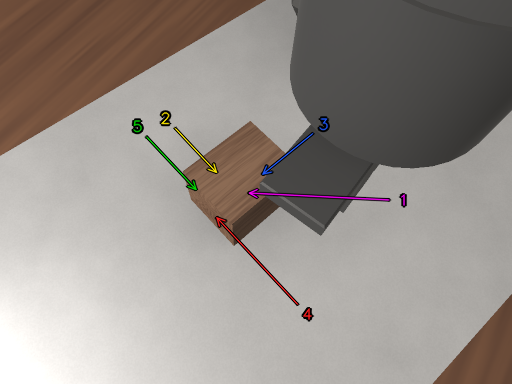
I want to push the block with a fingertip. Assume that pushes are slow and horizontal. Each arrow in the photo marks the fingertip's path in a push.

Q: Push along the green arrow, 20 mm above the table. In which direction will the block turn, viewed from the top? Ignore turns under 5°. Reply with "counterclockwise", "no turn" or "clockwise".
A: counterclockwise
